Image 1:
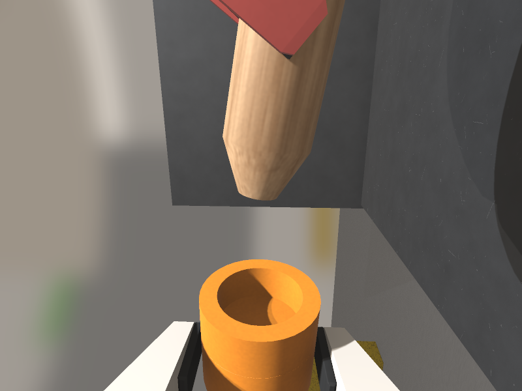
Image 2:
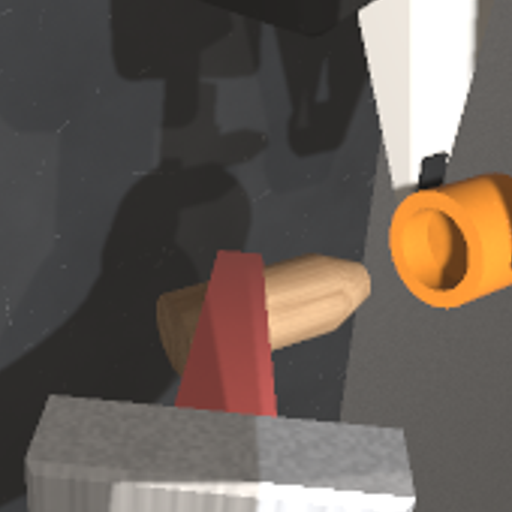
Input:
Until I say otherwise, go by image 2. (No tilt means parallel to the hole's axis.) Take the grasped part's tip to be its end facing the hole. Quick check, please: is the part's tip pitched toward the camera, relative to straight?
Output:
Yes

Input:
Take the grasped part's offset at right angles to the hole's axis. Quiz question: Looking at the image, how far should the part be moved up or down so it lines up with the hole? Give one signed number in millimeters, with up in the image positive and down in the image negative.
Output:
+1.0 mm

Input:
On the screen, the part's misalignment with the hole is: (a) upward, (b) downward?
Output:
(b) downward

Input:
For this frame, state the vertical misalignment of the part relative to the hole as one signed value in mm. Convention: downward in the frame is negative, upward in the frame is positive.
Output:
-1.0 mm

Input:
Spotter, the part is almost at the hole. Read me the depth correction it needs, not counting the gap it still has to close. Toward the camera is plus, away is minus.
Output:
-0.8 mm

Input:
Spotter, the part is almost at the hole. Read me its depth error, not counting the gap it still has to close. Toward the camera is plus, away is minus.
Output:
+0.8 mm
